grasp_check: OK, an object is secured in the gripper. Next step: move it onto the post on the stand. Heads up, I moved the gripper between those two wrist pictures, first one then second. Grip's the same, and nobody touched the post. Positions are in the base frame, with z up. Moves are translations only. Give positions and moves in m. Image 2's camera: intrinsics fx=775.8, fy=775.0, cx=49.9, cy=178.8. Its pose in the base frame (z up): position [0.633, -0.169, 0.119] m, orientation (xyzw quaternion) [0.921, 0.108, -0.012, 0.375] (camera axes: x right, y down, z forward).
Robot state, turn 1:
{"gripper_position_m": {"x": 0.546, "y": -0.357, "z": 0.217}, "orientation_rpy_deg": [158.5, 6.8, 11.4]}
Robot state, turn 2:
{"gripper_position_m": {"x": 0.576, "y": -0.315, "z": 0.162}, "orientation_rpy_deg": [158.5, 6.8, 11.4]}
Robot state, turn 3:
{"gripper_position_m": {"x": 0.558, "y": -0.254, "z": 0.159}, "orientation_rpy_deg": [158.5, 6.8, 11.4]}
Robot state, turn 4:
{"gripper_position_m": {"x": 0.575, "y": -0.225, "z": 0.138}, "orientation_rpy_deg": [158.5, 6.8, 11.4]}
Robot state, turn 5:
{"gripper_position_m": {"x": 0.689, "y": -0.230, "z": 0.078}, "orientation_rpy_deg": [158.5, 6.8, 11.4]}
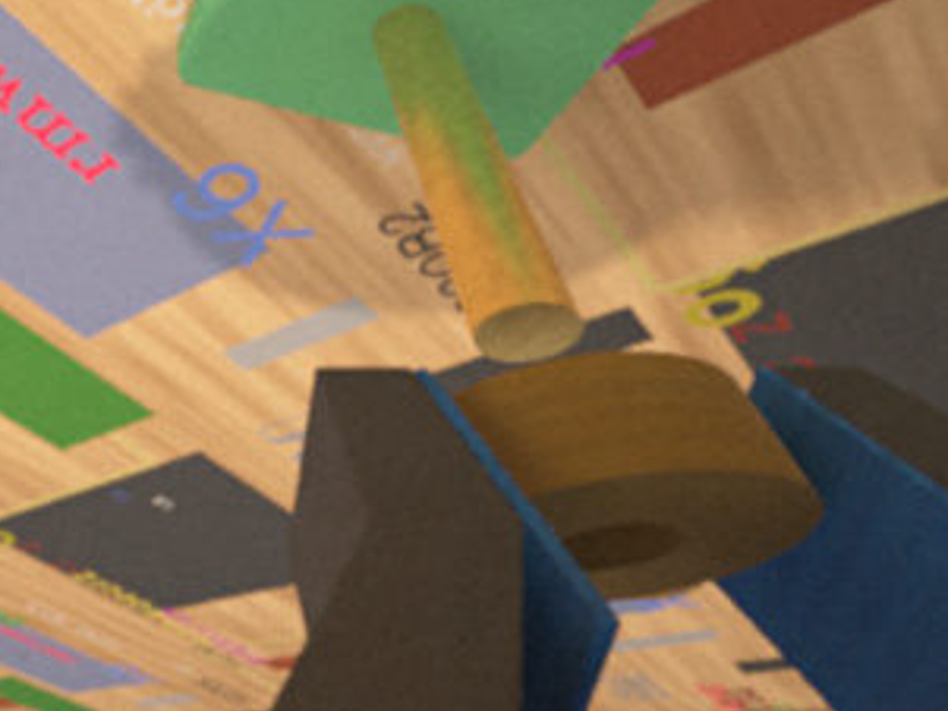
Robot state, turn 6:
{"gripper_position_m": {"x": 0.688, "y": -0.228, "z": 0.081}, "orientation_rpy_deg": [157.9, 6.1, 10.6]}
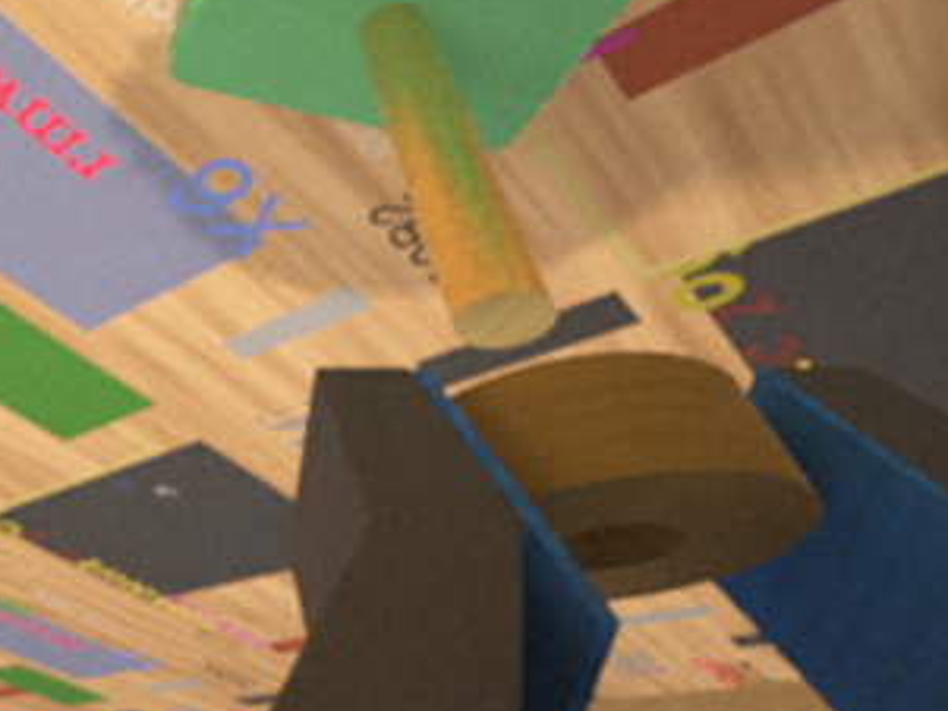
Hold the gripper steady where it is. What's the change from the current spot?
{"x": 0.000, "y": 0.000, "z": 0.000}
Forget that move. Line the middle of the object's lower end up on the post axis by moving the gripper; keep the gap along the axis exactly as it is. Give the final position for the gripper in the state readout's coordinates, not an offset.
{"x": 0.688, "y": -0.229, "z": 0.081}
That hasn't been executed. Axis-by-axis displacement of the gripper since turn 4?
{"x": 0.113, "y": -0.003, "z": -0.057}
